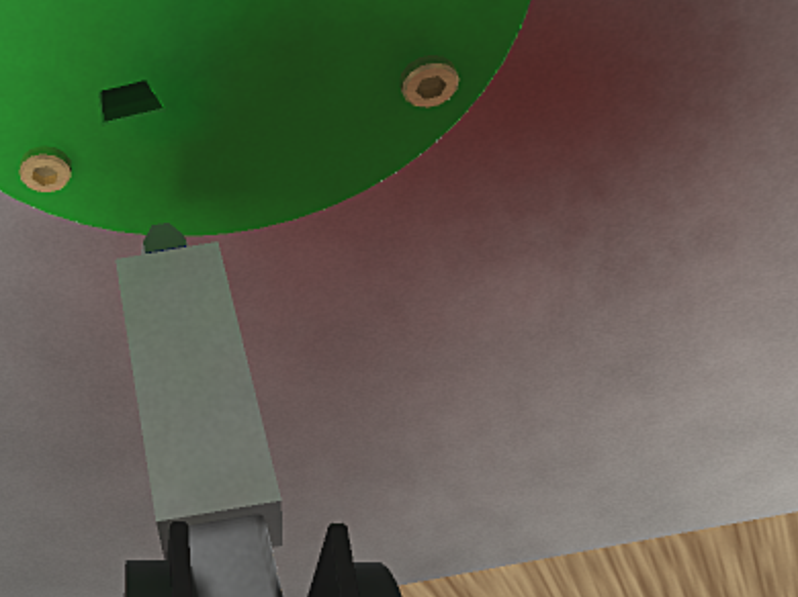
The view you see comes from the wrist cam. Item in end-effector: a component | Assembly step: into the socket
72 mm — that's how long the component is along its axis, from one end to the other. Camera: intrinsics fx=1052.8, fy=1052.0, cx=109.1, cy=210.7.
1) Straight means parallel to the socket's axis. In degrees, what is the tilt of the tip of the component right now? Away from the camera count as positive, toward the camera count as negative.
-3°
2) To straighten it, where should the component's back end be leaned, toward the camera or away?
It should be leaned toward the camera.
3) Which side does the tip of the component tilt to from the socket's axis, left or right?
left
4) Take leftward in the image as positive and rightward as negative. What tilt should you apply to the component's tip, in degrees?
-7°
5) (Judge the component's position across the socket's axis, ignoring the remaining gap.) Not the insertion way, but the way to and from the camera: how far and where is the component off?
13.3 mm too far from the camera
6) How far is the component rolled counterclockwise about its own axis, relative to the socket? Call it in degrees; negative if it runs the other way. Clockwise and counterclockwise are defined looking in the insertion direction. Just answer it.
-9
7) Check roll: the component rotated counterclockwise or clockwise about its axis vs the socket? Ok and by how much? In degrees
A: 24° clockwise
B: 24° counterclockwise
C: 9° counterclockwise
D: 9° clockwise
D
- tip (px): (160, 228)
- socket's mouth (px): (128, 102)
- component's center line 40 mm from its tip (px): (219, 525)
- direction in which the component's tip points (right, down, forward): [-0.11, -0.73, 0.68]
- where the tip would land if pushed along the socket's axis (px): (158, 180)
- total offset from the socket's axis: 13.7 mm
